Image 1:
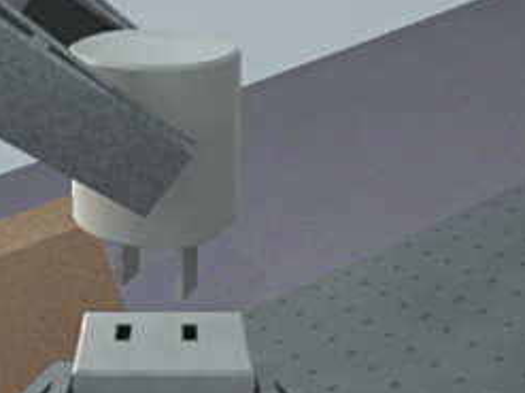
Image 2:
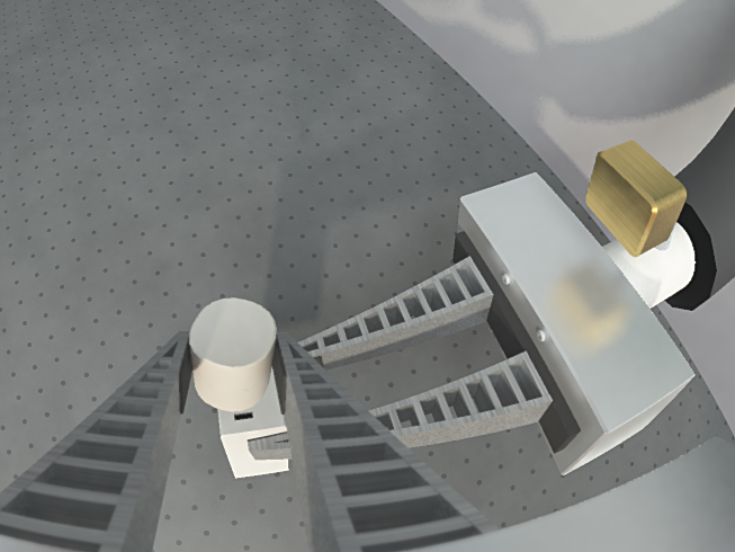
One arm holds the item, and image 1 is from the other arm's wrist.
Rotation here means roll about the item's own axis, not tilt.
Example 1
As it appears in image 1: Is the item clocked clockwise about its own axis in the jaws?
Yes

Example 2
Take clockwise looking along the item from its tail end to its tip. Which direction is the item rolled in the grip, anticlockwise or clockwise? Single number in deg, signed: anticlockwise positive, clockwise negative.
-21

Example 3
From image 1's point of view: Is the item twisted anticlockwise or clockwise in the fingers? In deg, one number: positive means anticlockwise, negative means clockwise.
-21

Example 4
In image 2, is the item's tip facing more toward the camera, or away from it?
Away
